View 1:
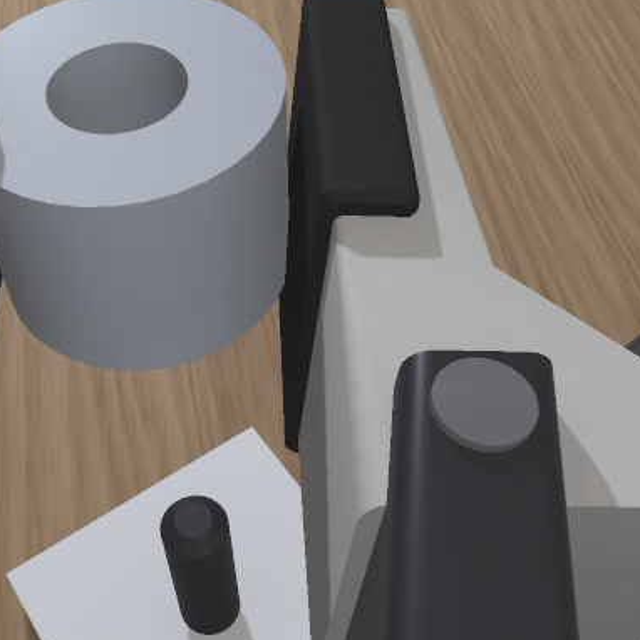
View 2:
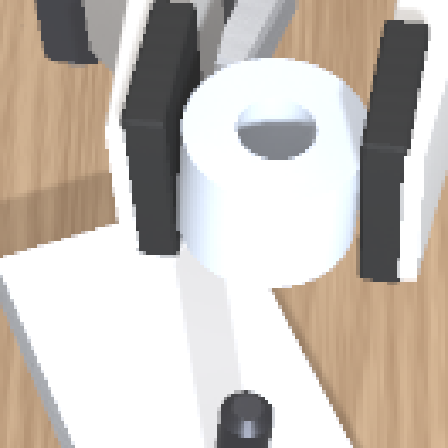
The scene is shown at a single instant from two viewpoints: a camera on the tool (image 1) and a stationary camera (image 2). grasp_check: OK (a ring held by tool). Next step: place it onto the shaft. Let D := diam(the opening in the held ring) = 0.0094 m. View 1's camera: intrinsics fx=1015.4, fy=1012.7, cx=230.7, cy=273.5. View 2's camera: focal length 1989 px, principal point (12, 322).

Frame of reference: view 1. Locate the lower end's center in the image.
(149, 257)
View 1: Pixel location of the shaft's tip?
(193, 519)
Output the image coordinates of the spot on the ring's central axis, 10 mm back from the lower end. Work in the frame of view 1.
(131, 164)
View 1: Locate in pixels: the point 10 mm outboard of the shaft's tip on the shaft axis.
(184, 475)
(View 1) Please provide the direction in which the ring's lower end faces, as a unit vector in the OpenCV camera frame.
[0.06, 0.65, 0.76]
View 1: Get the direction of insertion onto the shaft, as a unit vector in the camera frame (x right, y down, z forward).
[0.06, 0.64, 0.76]
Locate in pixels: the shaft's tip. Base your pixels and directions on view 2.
(247, 407)
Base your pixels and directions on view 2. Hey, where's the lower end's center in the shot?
(265, 217)
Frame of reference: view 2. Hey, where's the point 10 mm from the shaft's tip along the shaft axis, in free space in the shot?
(252, 369)
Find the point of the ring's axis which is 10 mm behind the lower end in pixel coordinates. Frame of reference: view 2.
(271, 166)
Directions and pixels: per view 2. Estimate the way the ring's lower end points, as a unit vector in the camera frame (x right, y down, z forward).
[0.03, 0.56, 0.83]
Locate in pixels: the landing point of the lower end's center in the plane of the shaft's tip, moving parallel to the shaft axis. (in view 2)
(243, 407)
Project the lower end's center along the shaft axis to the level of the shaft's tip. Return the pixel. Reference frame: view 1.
(198, 517)
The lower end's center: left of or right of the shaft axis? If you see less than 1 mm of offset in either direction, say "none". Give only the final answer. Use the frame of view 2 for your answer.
none
